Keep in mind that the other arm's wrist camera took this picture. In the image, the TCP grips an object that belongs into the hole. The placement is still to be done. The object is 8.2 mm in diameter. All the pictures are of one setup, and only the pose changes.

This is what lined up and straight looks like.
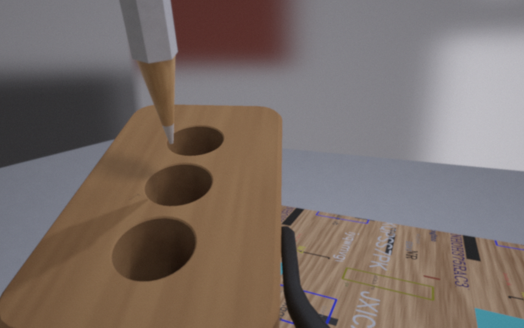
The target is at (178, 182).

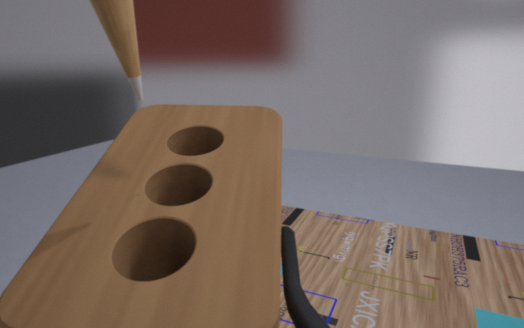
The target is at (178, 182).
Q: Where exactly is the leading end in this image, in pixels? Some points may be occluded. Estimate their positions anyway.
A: (140, 100)
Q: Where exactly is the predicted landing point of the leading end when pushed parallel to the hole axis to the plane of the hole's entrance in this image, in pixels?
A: (160, 186)

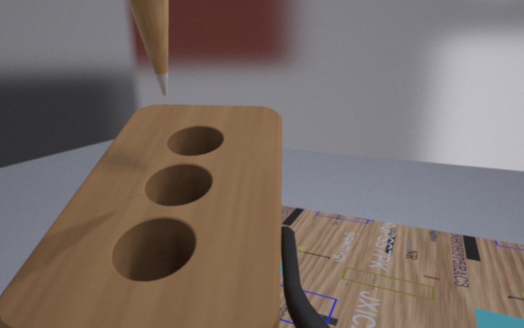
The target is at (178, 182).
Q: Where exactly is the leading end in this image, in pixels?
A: (165, 94)
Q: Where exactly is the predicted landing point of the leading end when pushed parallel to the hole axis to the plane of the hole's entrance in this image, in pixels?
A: (179, 177)

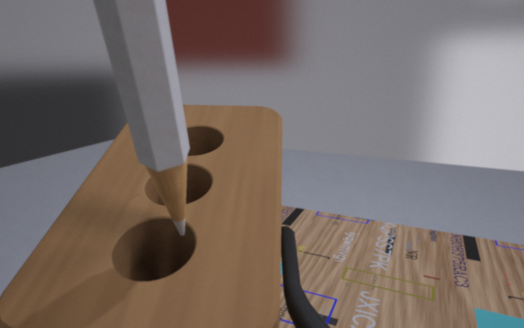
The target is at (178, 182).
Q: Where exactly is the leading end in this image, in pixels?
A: (182, 234)
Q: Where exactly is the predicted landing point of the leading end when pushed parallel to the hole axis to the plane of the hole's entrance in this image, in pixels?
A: (182, 235)

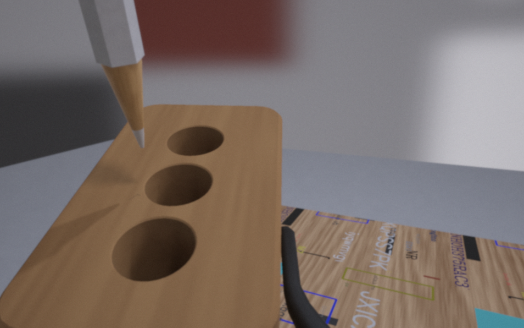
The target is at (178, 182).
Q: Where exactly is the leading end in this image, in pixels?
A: (142, 147)
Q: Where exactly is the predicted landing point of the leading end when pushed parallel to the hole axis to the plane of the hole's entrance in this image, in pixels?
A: (151, 187)
